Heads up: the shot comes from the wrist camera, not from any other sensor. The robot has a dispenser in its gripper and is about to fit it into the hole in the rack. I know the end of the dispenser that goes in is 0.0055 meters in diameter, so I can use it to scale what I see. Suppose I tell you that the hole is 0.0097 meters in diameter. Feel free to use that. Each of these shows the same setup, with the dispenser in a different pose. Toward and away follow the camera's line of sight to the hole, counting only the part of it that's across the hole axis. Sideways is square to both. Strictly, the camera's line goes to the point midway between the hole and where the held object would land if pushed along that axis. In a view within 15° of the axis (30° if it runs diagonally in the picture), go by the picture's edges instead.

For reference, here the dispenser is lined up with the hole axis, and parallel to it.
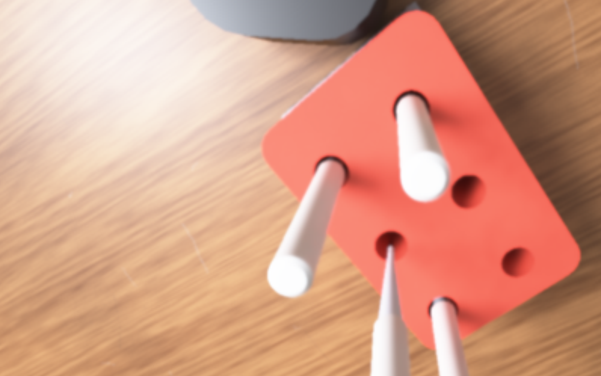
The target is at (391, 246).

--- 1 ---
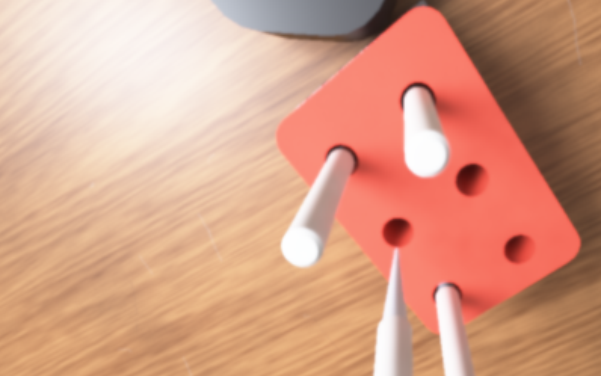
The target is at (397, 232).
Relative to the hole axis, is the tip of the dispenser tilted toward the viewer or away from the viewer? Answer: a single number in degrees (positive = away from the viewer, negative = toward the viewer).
0
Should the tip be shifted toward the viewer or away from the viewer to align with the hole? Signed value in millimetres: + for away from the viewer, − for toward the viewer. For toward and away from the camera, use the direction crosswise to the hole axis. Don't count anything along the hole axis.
-1.7
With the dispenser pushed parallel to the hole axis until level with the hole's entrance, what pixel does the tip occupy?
(397, 237)

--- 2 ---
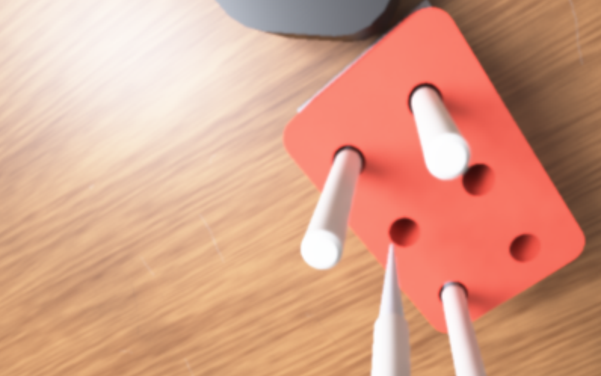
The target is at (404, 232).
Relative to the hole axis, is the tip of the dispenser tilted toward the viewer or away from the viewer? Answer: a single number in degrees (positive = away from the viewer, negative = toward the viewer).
-1
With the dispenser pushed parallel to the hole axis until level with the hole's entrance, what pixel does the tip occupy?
(392, 232)

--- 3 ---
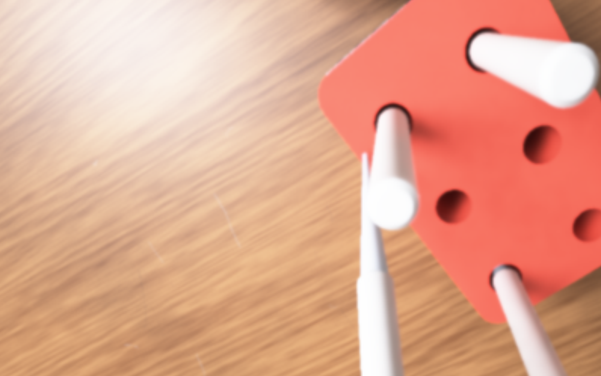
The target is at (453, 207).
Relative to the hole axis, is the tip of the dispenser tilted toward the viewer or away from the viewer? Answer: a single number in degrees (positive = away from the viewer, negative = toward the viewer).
-21
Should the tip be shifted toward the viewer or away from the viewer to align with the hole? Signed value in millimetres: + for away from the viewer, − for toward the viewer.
16.2
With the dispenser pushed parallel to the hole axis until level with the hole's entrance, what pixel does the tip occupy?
(365, 154)

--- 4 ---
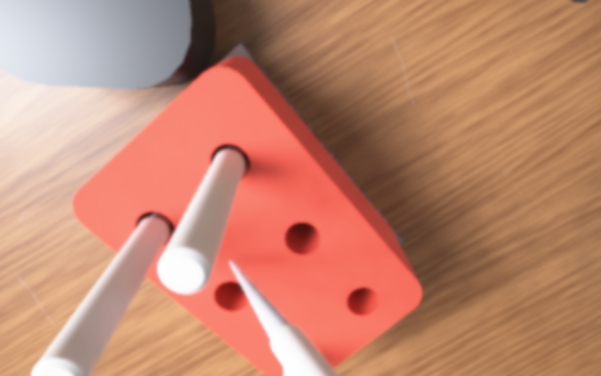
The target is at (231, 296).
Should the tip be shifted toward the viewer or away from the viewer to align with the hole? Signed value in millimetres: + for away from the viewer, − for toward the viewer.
11.2
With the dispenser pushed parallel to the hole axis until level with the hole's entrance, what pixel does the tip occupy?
(232, 259)

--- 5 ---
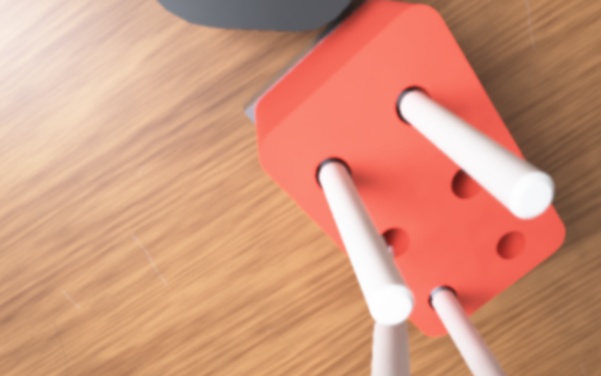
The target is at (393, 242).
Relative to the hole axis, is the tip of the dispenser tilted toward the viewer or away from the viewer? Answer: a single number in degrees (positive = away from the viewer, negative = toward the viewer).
10
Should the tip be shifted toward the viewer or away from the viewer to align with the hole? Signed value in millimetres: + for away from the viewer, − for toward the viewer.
-0.7
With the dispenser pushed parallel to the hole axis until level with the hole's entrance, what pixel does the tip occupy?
(390, 247)

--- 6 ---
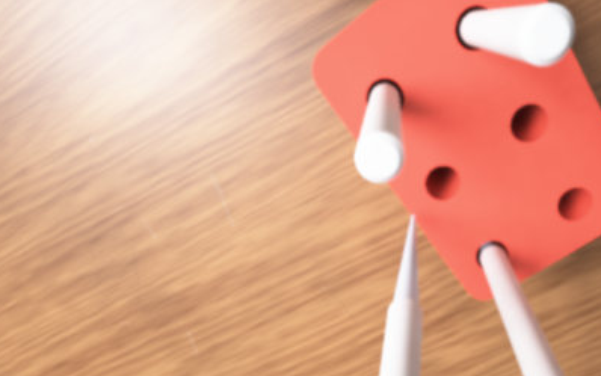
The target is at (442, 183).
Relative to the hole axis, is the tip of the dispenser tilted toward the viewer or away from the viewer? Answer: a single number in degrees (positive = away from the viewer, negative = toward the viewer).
-6
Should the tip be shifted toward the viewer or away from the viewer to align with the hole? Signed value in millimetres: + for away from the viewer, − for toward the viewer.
-6.4
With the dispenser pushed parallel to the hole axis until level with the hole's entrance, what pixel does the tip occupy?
(413, 213)

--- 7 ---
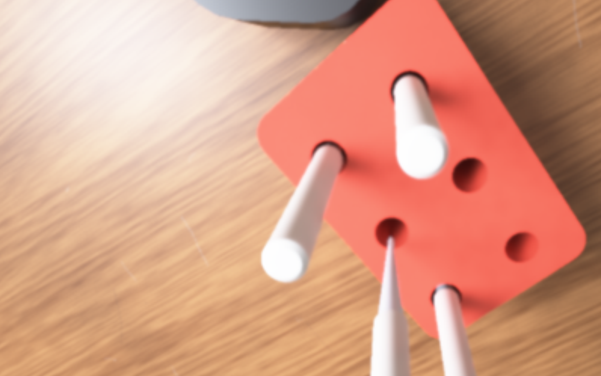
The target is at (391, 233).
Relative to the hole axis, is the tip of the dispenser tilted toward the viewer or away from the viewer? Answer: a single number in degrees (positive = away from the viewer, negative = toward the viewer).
-1
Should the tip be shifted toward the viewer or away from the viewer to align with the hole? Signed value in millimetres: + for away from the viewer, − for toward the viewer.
-1.8
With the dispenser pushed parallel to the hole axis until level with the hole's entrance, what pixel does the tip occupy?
(391, 239)
